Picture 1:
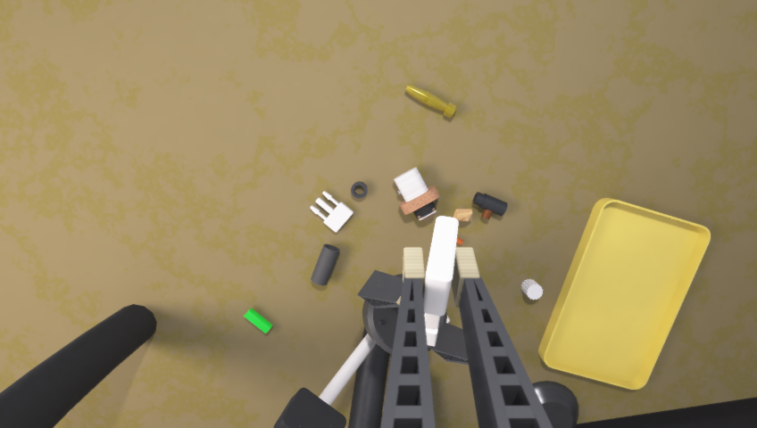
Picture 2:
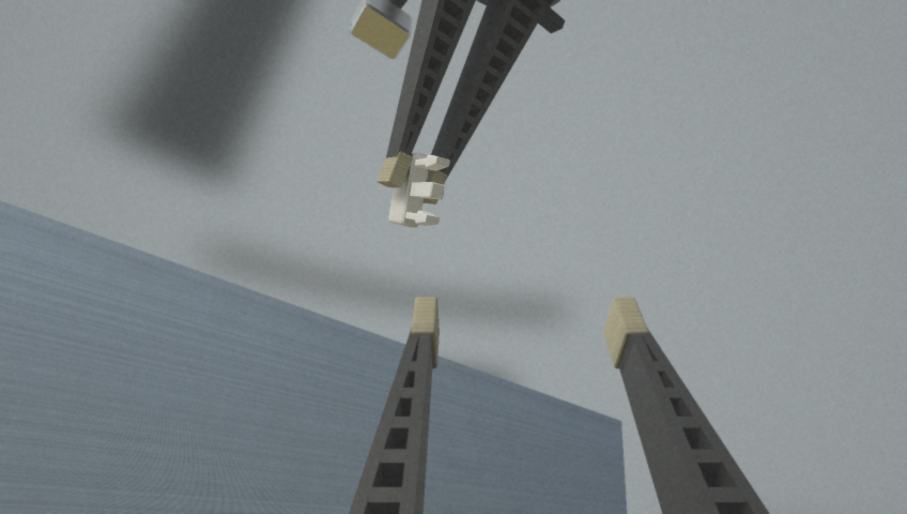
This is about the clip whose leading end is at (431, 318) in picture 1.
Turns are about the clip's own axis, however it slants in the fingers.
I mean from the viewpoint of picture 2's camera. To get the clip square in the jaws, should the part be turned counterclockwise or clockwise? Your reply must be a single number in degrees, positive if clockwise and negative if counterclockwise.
12
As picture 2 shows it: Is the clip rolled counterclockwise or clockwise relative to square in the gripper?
Counterclockwise
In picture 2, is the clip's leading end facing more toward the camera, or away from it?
Toward
